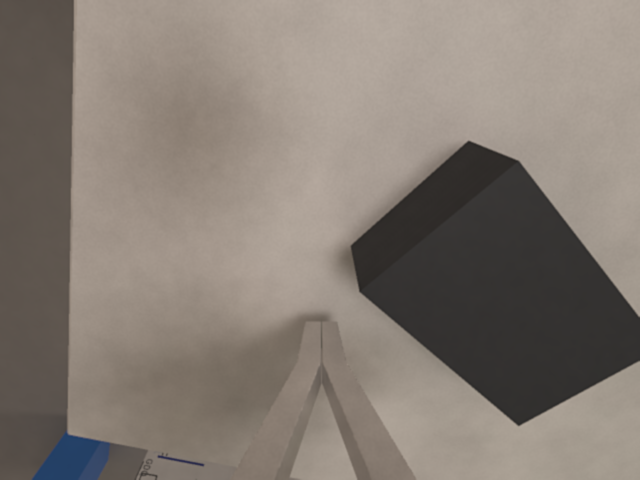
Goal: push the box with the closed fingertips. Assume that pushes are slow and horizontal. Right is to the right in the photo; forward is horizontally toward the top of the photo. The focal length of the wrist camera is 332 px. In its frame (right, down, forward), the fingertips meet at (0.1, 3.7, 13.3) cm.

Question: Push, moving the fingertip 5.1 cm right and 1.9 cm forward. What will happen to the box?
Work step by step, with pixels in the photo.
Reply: The push goes from (321, 332) to (457, 293).
In the photo, it goes mostly right.
The center of mass is at (495, 293). Projected to the push's height, it's at (485, 281).
The push's line passes through the center of mass.
Pushing right, through the center of mass, slides it with almost no turn.
Answer: It slides along with almost no turn.

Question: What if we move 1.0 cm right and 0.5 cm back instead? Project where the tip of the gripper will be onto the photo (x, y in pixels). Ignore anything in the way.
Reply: (344, 341)

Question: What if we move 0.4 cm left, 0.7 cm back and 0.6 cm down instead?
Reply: (311, 336)

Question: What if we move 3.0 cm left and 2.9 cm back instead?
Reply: (253, 383)

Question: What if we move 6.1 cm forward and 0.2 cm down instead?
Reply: (321, 182)
